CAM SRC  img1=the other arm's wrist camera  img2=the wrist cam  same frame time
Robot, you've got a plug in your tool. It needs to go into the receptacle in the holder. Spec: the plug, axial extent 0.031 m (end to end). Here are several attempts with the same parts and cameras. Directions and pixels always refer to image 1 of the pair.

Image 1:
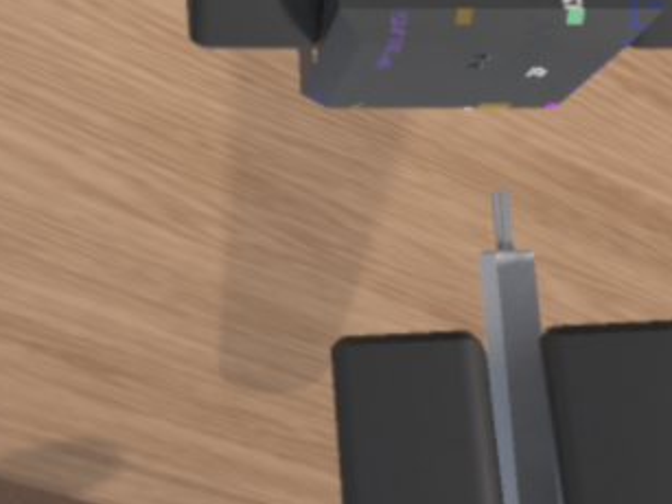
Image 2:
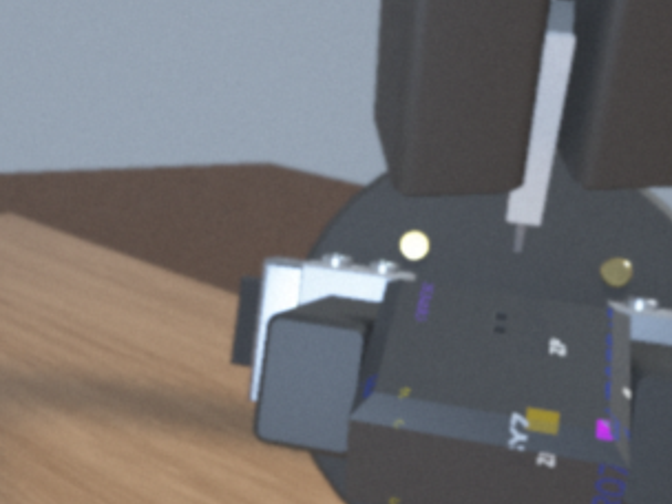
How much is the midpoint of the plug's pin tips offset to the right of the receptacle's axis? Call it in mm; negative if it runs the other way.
0.7

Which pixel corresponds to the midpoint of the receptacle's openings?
(478, 62)

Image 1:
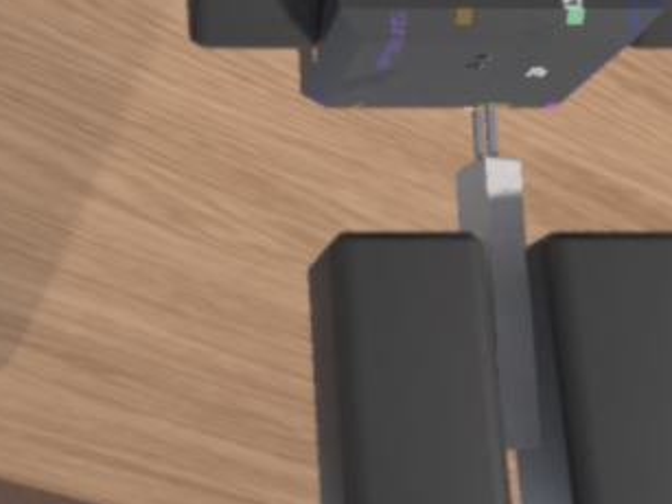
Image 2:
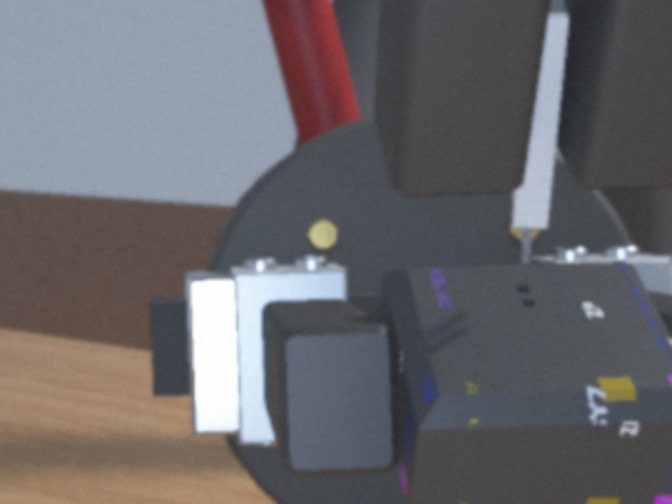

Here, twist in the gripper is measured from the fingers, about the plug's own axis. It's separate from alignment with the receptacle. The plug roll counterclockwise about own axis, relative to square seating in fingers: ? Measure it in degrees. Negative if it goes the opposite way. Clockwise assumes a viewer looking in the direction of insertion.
-12

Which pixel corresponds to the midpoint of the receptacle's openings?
(478, 62)
